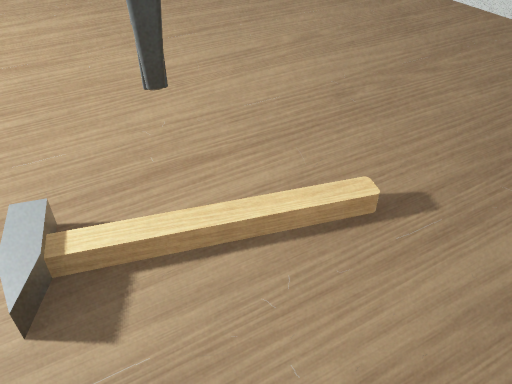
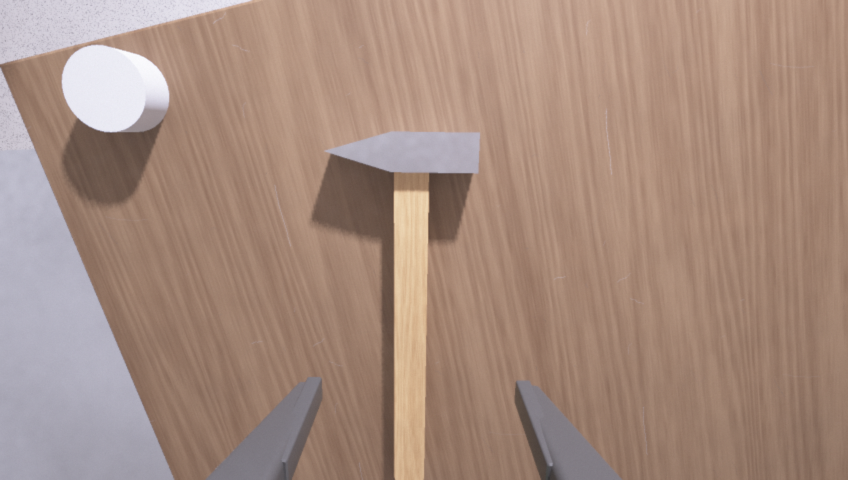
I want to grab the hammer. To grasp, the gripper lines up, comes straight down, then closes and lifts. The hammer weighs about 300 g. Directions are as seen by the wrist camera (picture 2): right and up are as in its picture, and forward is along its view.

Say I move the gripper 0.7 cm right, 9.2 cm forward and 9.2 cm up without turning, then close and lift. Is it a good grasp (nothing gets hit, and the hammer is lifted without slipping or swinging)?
Yes.

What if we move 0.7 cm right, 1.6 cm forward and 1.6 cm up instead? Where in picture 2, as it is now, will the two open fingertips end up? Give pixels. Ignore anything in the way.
(347, 337) and (523, 340)

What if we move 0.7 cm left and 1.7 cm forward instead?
(315, 374) and (490, 377)

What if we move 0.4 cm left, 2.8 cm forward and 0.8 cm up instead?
(327, 347) and (492, 350)

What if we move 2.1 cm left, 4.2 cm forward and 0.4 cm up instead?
(298, 351) and (452, 353)
